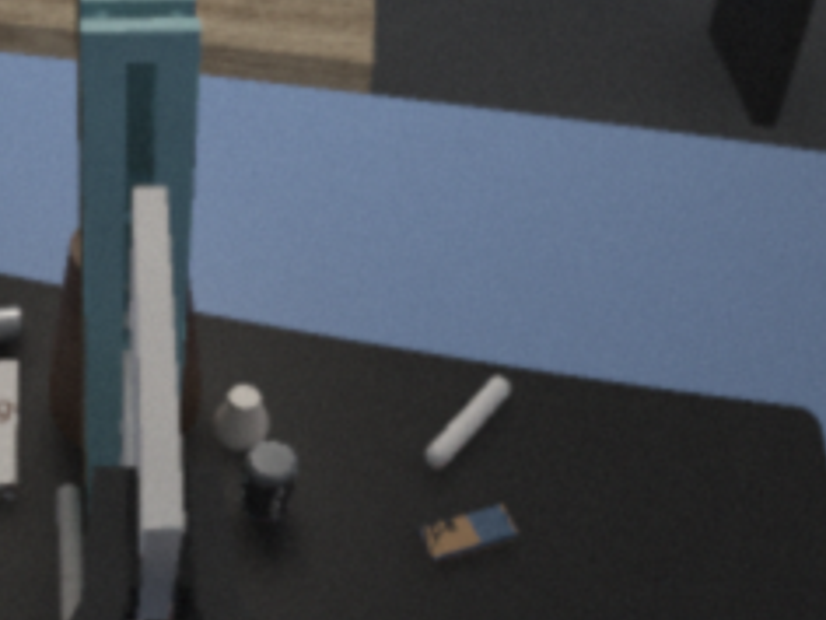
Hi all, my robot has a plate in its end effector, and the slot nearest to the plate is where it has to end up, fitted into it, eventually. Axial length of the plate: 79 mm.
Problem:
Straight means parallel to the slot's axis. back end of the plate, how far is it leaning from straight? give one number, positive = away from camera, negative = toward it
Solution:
+11°
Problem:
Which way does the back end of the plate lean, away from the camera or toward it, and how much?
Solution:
Away from the camera, 11 degrees.
